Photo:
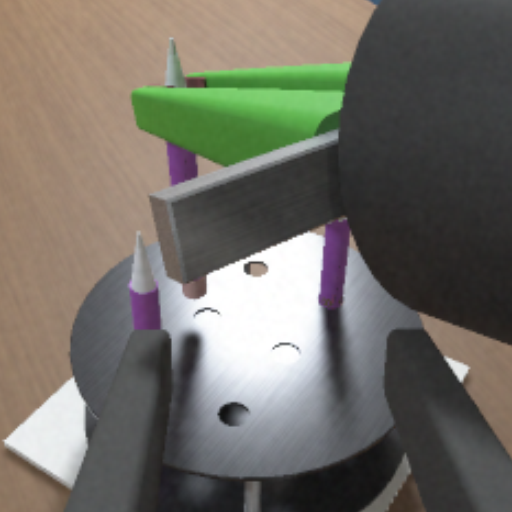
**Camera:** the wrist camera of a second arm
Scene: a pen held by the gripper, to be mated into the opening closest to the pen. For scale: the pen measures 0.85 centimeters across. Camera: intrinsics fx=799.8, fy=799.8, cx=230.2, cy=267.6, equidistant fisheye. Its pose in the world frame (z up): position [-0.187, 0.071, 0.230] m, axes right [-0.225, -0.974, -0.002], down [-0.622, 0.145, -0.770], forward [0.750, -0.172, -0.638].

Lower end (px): (195, 292)
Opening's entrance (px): (207, 317)
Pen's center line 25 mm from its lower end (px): (189, 235)
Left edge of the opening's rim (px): (193, 317)
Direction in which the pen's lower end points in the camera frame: [0.04, 0.75, 0.66]
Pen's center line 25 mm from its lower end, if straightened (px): (192, 233)
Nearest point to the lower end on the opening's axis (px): (206, 296)
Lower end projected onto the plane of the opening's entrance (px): (196, 313)
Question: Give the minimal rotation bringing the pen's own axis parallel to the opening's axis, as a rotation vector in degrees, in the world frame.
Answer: [3, 1, 0]
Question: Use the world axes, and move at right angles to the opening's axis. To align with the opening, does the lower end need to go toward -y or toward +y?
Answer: -y
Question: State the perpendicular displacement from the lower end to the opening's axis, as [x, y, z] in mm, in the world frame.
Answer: [-2.9, -3.4, 0.0]
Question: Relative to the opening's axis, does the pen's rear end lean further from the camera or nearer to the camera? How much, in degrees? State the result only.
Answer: 2 degrees nearer
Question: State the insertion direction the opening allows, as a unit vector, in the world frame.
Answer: [0.00, 0.00, -1.00]
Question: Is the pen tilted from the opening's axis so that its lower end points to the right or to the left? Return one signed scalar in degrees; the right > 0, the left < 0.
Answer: +2
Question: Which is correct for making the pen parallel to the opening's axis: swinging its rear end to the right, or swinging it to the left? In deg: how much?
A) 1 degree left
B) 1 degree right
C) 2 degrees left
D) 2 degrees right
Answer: D
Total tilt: 3 degrees
